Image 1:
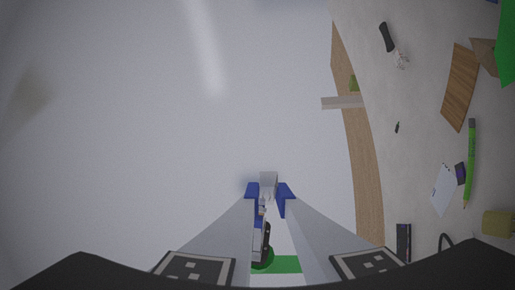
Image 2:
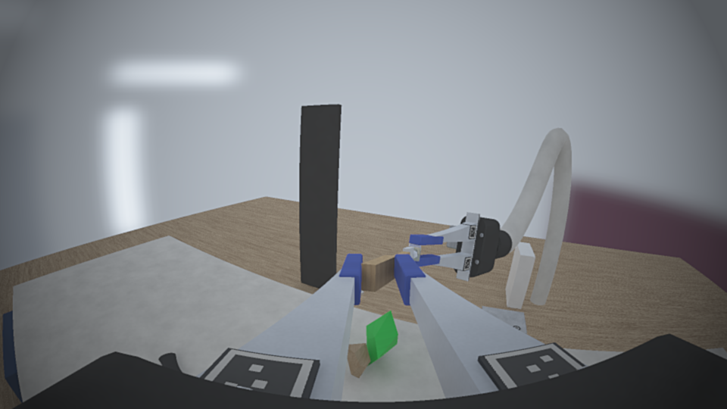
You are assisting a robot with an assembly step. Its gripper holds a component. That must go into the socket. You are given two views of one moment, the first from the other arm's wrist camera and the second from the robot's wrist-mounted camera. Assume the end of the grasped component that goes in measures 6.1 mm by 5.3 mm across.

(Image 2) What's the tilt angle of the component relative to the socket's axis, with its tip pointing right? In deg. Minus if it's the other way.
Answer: 12
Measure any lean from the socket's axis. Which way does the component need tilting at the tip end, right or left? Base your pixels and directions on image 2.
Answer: Left
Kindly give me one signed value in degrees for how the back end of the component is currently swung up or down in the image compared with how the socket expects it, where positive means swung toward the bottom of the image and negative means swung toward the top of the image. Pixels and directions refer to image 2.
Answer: -2°
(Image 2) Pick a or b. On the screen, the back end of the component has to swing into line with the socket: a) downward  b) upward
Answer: a
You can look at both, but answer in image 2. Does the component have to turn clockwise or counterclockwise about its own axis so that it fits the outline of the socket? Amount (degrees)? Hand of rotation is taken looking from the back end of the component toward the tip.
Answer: Unclear from this view: somewhere between 32° clockwise and 2° counterclockwise. A closer look or another angle would help.
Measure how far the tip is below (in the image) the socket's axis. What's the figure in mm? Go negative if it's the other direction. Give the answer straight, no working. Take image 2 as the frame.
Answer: -4
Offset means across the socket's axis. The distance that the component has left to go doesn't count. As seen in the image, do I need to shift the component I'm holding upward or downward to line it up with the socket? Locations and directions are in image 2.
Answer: downward
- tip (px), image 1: x=260, y=208
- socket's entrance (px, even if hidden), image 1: x=266, y=198
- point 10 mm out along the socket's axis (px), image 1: x=265, y=202
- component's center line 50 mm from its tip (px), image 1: x=259, y=211
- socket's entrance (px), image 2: x=413, y=253
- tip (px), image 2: x=414, y=254
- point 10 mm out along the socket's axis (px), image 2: x=413, y=255
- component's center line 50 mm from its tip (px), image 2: x=395, y=264
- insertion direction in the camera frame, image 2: [0.19, 0.02, 0.98]
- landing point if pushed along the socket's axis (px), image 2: x=414, y=248
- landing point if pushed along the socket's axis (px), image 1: x=260, y=198
